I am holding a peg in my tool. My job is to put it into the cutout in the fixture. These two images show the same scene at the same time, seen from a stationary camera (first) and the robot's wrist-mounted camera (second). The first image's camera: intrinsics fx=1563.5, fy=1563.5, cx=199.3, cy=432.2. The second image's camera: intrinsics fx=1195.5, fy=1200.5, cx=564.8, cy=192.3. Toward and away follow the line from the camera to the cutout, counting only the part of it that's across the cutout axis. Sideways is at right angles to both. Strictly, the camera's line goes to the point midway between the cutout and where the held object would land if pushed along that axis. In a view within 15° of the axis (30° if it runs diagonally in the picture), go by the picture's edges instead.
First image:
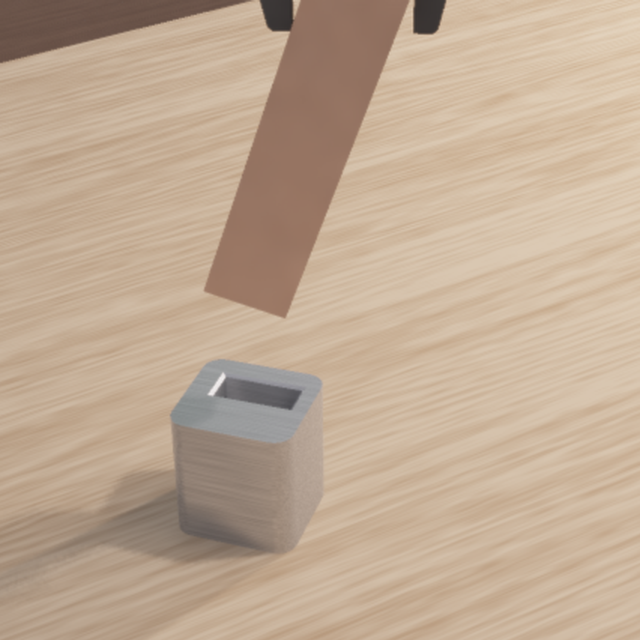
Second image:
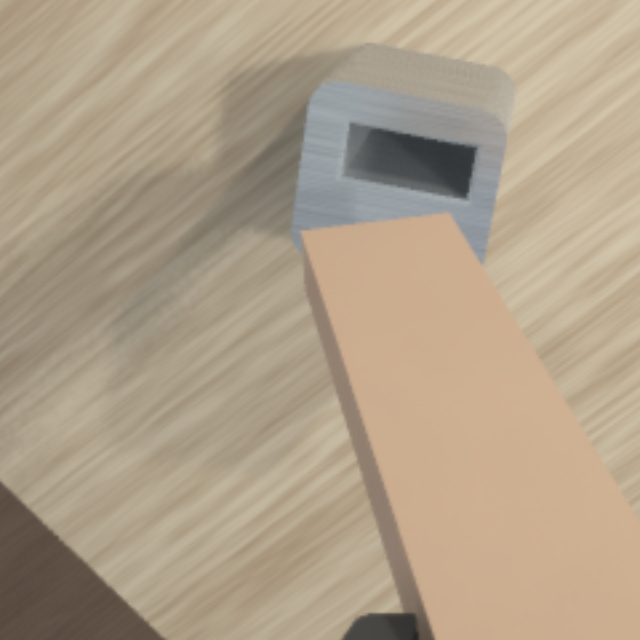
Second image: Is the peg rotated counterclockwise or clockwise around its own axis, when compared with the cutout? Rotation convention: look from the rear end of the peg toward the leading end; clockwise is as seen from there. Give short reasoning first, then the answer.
Across its leading end, its midline runs from (302, 260) to (450, 241)
Matched to the cutout, that would run from (303, 246) to (448, 254)
So it's rolled about 11° counterclockwise
Final answer: Counterclockwise
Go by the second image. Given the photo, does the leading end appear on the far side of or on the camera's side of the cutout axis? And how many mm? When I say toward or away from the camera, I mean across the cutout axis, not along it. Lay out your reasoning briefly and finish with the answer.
The second image: leading end at (377, 250), cutout at (408, 163)
The first image: leading end at (247, 293), cutout at (257, 391)
Let g be the gap along the axis, d the offset away from the second image's camera, and s the offset to the right in the second image
s ≈ 1.6 mm
In the second image it looks 17.0 mm out along the axis: 0.3 g + 0.95 d - 0.01 s = 17.0
In the first image it looks 31.0 mm out along the axis: 0.82 g - 0.46 d - 0.33 s = 31.0
Solving: g = 41.2 mm, d = 4.9 mm
Final answer: Far side, 4.9 mm
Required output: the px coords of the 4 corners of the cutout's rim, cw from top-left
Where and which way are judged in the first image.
(225, 374), (302, 388), (290, 408), (212, 393)
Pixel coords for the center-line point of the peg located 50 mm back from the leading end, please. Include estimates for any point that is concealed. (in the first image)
(292, 169)
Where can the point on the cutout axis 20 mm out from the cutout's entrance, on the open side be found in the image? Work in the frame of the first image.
(254, 341)
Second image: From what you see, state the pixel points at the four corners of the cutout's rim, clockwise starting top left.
(349, 123), (476, 148), (466, 201), (340, 177)
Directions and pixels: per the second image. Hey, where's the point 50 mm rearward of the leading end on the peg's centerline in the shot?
(441, 391)
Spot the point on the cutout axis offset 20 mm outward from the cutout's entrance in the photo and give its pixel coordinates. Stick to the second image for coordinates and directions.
(396, 190)
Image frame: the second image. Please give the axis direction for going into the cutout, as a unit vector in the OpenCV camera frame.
[0.00, -0.29, 0.96]
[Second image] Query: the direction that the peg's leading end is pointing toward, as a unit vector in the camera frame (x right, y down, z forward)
[-0.33, -0.38, 0.87]
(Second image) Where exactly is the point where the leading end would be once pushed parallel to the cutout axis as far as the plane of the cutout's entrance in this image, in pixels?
(406, 186)
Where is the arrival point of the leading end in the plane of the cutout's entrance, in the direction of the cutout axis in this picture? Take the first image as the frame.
(252, 399)
